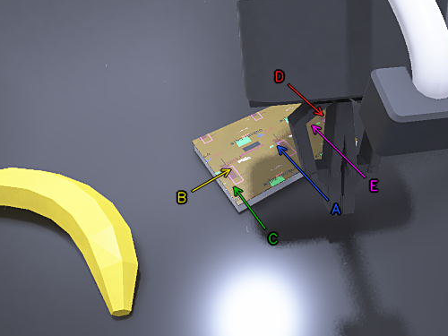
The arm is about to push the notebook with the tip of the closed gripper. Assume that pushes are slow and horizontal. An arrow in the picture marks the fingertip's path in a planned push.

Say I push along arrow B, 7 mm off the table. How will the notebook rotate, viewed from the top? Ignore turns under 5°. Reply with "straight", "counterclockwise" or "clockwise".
straight

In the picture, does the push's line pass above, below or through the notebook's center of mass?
Through it

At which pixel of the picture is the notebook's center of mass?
[275, 144]
